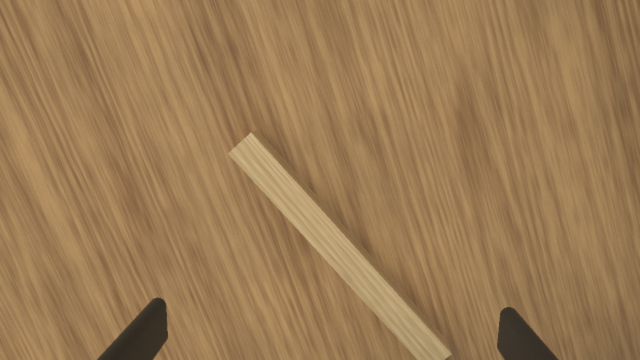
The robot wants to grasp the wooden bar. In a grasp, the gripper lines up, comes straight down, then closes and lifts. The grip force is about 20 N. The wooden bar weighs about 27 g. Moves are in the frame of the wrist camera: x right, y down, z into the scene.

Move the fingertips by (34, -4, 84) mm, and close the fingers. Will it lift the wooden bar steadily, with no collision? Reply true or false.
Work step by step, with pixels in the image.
Open fingertips: (292, 257) and (496, 262)
Their height above the table: 23 mm
Way in: clear.
Between the pads: nothing. They close 6 mm short of it.
Answer: false
